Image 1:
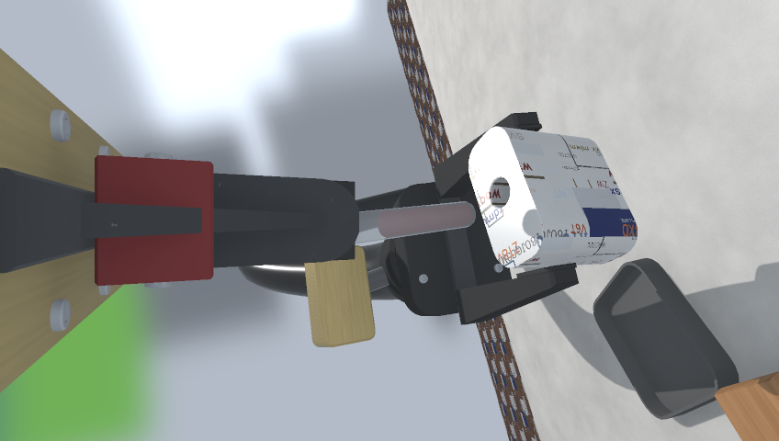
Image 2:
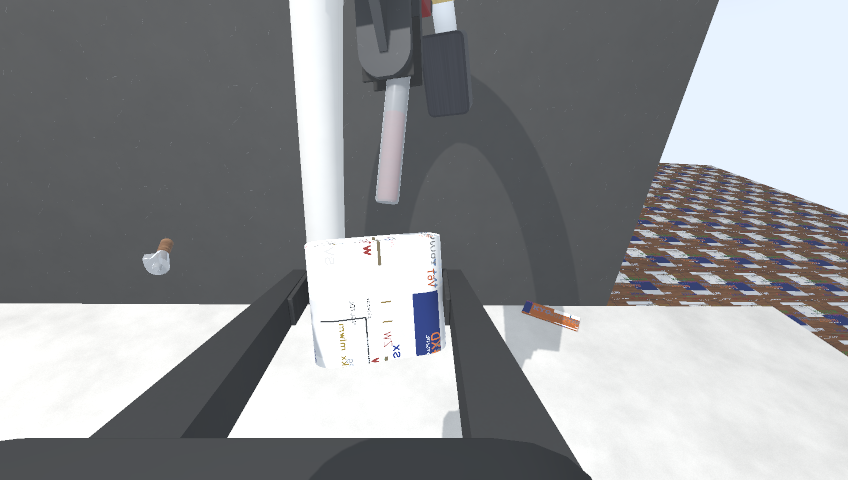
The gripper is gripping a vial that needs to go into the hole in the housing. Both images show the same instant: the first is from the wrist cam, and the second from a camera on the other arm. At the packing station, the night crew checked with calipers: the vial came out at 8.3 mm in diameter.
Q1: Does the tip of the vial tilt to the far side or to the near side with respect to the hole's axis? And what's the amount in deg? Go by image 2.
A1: 7.0 degrees to the near side
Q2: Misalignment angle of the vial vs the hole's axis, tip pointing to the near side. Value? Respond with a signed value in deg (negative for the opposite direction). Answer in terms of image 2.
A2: 7.0
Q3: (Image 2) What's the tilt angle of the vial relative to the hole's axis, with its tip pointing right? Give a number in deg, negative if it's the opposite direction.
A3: -9.4
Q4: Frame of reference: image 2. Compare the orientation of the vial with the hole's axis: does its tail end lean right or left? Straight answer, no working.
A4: right
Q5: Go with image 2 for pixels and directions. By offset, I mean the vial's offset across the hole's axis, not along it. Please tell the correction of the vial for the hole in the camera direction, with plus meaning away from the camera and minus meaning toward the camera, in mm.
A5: +2.7 mm
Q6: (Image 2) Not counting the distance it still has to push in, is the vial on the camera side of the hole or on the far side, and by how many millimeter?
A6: On the camera side, 2.7 mm.
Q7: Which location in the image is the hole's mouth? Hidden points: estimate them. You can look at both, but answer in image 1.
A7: [499, 192]
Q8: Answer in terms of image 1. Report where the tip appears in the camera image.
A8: [467, 214]
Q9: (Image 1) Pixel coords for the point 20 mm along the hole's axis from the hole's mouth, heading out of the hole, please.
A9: [448, 190]
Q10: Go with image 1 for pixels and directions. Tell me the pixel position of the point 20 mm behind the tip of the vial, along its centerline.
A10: [418, 220]
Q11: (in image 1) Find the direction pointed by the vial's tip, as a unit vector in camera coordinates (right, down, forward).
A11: [0.83, -0.10, 0.56]
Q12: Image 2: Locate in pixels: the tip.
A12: [386, 202]
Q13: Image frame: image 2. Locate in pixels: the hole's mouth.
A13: [370, 238]
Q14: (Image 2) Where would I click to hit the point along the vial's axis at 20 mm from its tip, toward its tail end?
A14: [392, 147]
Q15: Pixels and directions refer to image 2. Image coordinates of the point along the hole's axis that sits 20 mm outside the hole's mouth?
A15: [366, 183]
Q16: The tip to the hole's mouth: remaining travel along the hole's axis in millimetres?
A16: 12.8 mm
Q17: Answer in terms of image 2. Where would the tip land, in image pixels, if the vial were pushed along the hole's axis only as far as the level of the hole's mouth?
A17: [389, 238]
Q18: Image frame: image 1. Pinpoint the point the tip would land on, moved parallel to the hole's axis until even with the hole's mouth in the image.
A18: [499, 214]
